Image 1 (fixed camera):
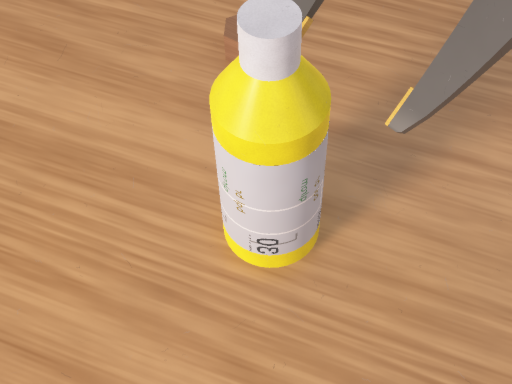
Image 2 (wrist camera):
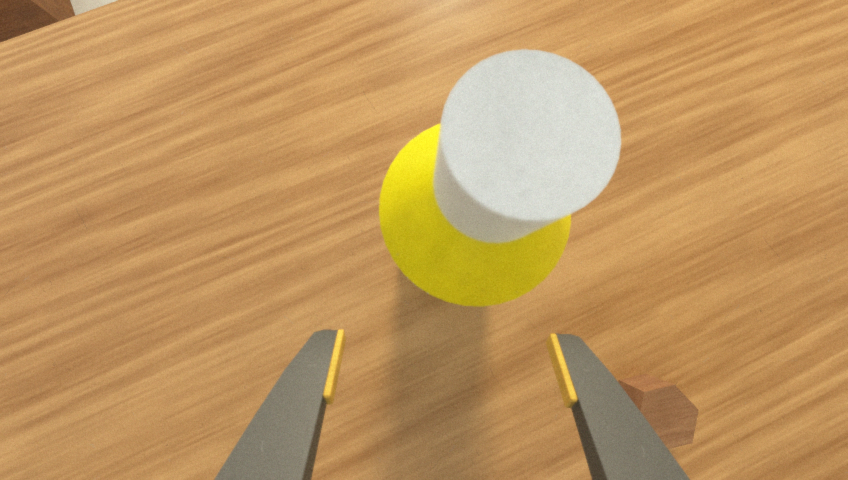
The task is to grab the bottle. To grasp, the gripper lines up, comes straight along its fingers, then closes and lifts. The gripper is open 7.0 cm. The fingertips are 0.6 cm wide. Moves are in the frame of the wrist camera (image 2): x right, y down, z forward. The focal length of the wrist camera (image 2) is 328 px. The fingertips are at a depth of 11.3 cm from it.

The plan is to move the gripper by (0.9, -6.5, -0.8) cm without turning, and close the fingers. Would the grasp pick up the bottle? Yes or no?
Yes

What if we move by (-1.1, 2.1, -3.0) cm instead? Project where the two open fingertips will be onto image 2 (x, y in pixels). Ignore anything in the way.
(272, 451) and (546, 455)

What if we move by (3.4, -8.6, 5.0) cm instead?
(438, 132) and (578, 135)

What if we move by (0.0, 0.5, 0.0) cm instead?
(345, 349) and (547, 352)

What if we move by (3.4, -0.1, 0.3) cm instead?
(443, 329) and (639, 333)

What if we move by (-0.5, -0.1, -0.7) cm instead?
(324, 337) and (540, 341)

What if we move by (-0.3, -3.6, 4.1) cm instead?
(360, 231) and (508, 234)

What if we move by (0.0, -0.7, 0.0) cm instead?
(345, 312) and (548, 316)

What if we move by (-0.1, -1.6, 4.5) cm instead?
(365, 274) and (510, 277)
